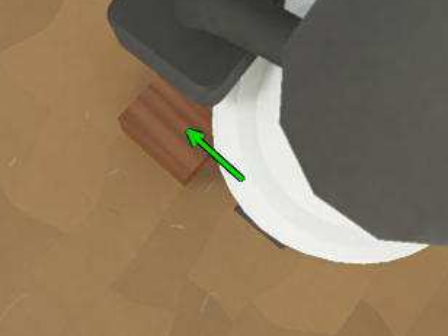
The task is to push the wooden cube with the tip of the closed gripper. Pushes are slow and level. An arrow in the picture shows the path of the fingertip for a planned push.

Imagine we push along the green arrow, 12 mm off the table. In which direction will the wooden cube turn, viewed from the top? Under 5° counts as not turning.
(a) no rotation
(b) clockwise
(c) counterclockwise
a
